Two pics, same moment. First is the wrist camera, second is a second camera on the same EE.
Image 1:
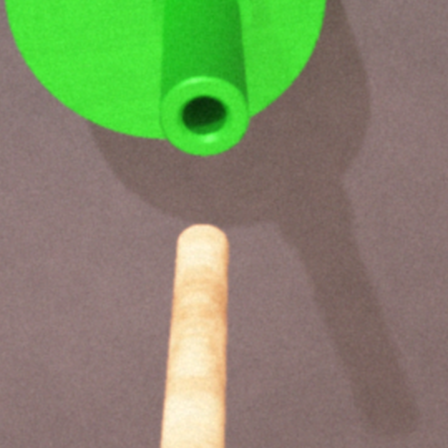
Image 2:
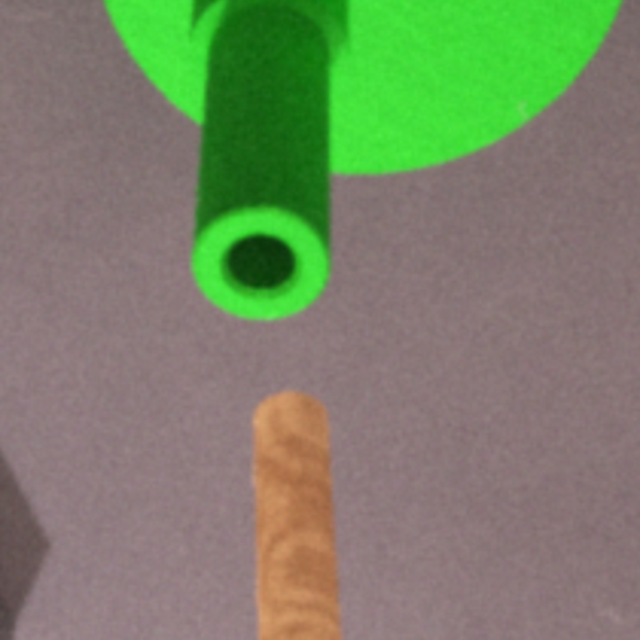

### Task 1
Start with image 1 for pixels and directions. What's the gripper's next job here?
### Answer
Swing the grasped rod's tail end 2 degrees right, pivoting on its leading end. Move the grasped rod 1 mm right and 4 mm toward the camera. Then guide it straight in.
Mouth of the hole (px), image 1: (204,118)
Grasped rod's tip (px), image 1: (203,245)
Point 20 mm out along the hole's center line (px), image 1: (206,198)
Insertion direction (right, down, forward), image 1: [-0.01, -0.56, 0.83]
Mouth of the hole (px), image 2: (261,266)
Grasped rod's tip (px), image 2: (290,419)
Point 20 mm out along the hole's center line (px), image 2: (256,409)
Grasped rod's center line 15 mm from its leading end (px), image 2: (296,548)
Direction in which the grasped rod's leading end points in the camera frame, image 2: [-0.04, -0.78, 0.63]
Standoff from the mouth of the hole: 24 mm
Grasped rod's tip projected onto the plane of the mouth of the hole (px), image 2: (294,243)
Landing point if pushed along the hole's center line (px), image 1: (201,143)
